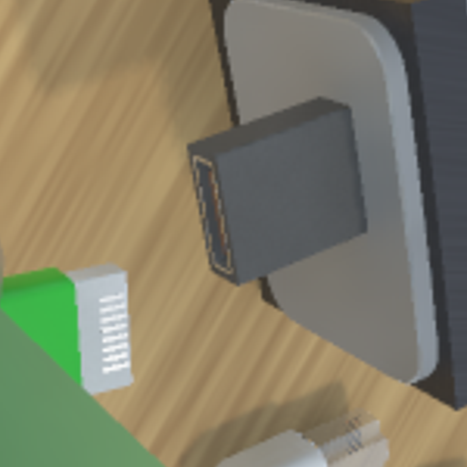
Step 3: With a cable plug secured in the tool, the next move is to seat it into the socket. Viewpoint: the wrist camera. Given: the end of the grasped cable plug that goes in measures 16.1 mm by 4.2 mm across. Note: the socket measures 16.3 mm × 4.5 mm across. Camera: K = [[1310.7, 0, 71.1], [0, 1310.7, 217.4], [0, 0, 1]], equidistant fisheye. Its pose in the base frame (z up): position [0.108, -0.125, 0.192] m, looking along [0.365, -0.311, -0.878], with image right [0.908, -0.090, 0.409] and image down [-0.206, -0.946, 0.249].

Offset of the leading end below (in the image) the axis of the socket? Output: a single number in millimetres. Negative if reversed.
9.1
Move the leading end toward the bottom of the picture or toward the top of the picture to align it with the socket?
Up
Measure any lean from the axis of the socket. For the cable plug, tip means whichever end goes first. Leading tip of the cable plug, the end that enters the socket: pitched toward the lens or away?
Away
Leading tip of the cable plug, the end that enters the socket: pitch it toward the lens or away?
Toward the lens
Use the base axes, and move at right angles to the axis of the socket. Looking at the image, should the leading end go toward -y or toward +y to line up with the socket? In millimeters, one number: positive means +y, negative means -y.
5.7
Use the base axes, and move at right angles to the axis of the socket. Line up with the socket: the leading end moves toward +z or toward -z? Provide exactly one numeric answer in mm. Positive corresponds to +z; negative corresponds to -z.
-9.1
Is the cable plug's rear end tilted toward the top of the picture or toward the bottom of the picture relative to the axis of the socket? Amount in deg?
Up, 8°
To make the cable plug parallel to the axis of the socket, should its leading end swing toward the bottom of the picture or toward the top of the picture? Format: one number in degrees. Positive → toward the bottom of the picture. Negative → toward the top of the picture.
-8
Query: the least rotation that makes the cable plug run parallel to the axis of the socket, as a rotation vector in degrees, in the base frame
[0, 0, 9]
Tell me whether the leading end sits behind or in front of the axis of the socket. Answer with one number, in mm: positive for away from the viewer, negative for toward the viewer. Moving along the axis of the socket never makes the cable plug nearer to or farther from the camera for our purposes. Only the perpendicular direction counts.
-5.7
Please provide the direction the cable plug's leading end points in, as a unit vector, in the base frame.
[1.00, -0.03, 0.00]
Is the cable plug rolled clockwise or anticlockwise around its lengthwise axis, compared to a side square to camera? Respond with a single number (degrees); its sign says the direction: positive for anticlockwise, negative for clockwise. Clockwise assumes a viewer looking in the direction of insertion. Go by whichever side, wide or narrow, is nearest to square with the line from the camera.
-24
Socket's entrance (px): (213, 215)
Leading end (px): (122, 323)
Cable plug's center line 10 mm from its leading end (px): (52, 340)
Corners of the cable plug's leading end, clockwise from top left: (112, 261), (127, 270), (132, 385), (118, 374)
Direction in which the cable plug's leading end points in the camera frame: [0.91, -0.18, 0.37]
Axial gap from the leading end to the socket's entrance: 20.4 mm
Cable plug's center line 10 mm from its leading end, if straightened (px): (54, 351)
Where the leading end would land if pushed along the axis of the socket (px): (253, 270)
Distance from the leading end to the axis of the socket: 10.8 mm
